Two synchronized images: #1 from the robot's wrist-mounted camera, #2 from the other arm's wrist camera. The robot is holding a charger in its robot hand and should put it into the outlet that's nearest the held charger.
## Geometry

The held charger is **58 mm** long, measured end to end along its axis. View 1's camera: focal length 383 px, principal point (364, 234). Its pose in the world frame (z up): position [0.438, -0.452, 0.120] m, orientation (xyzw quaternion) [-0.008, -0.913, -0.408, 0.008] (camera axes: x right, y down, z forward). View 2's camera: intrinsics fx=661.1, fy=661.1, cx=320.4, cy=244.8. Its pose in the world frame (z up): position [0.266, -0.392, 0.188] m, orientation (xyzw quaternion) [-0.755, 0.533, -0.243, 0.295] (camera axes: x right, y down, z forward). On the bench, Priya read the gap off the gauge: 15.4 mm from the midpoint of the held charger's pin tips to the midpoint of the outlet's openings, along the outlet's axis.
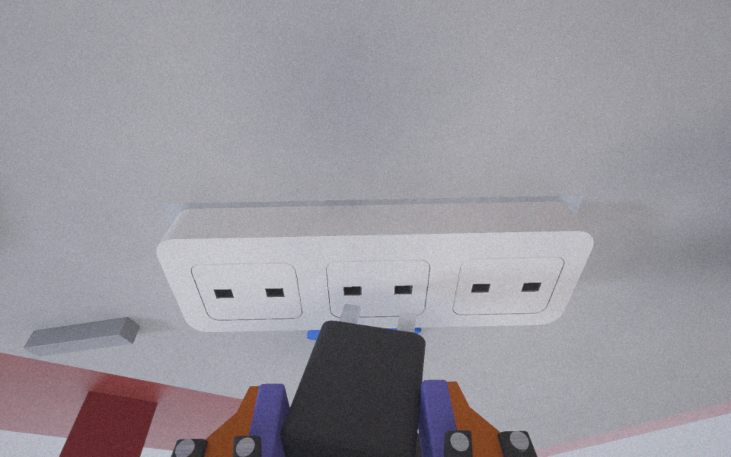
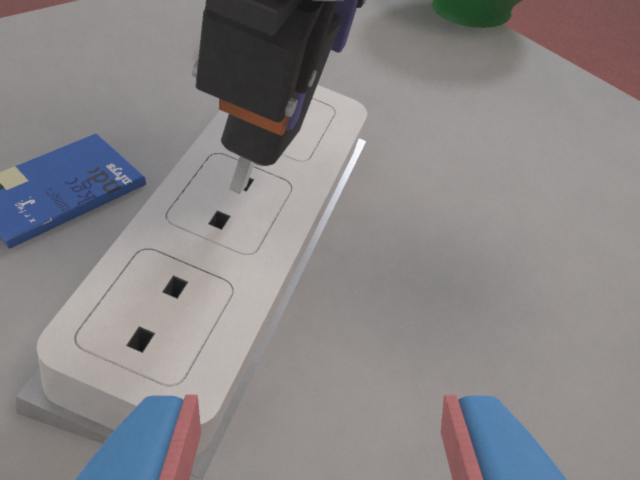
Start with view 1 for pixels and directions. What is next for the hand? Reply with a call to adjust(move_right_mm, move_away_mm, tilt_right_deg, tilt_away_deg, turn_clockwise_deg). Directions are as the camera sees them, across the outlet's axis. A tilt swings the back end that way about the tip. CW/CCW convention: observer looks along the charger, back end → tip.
adjust(-0.3, 4.1, 12, 4, 0)
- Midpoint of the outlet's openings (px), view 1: (378, 290)
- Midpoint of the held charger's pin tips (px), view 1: (380, 311)
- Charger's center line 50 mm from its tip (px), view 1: (351, 435)
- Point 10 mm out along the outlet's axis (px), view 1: (379, 308)
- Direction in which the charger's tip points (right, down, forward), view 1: [0.20, -0.55, 0.81]
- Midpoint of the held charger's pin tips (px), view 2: (248, 174)
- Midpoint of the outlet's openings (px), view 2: (232, 200)
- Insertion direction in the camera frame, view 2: [-0.23, 0.64, 0.73]
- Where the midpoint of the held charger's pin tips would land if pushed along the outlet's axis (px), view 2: (242, 205)
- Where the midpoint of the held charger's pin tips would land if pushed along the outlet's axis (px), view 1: (378, 283)
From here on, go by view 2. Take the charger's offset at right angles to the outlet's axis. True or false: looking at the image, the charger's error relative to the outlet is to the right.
True
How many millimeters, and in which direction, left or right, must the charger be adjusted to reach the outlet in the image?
3.9 mm, left
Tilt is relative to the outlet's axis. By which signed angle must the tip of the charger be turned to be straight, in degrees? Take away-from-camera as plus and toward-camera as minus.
+11°
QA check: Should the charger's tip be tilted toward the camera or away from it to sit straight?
The tip should be tilted 11° away from the camera.
